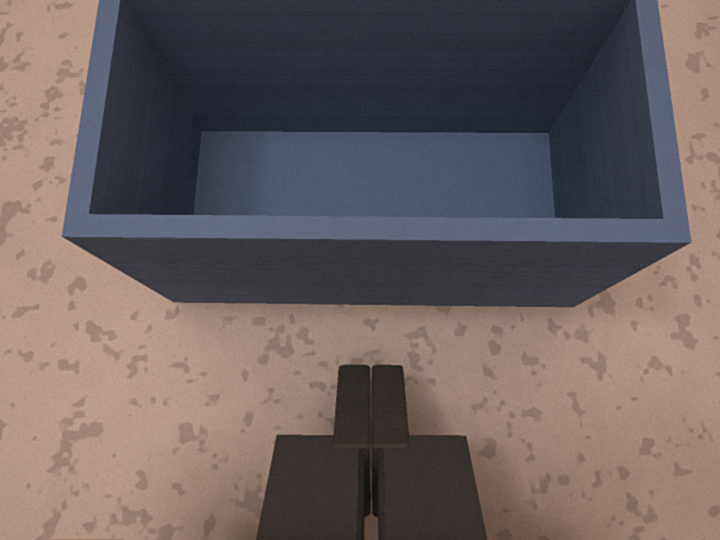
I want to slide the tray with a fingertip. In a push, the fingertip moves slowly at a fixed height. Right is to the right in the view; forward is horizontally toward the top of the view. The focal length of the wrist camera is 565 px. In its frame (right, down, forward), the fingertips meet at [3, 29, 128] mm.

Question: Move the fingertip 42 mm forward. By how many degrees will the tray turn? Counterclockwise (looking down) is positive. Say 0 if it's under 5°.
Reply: 0
